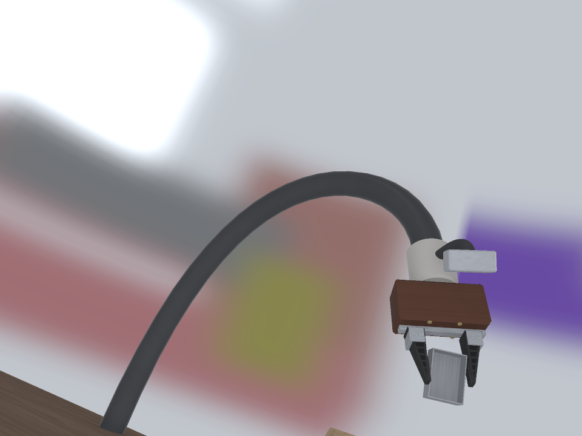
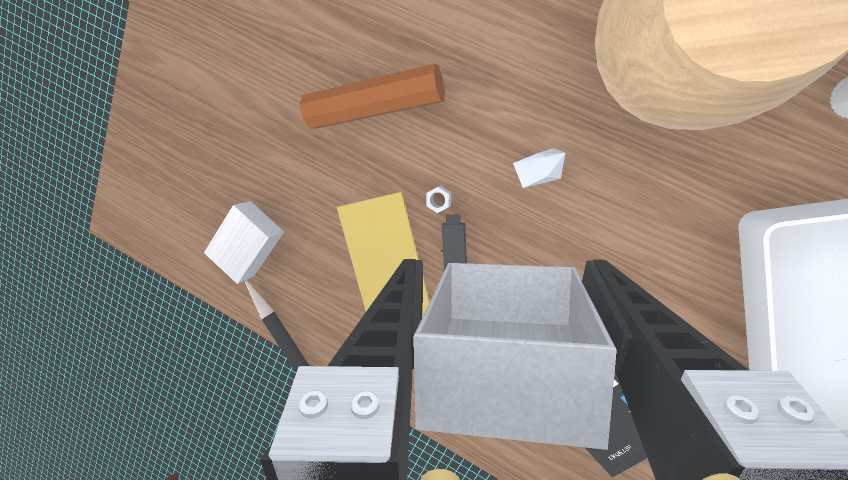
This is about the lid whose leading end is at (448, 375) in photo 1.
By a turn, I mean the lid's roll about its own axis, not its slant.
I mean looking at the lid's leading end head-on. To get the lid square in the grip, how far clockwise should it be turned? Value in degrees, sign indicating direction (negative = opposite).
-9
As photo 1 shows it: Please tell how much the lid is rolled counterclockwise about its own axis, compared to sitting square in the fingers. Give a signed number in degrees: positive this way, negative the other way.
-9
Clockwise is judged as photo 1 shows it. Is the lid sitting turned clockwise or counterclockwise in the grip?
Clockwise
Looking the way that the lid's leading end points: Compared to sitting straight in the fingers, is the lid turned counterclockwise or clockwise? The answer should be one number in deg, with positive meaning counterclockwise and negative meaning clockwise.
9
